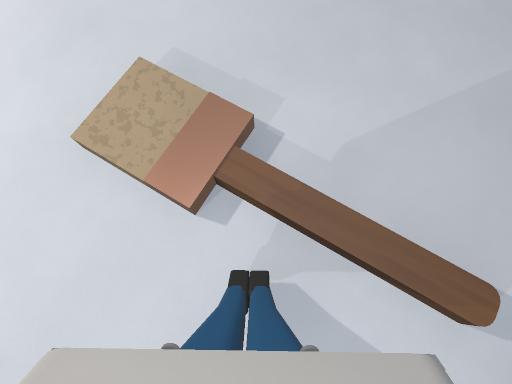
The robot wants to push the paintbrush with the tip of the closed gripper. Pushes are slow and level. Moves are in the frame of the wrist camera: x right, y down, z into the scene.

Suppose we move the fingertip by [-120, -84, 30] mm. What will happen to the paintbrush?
It slides along with almost no turn.

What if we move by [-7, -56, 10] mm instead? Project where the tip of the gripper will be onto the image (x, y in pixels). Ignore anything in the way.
[236, 153]
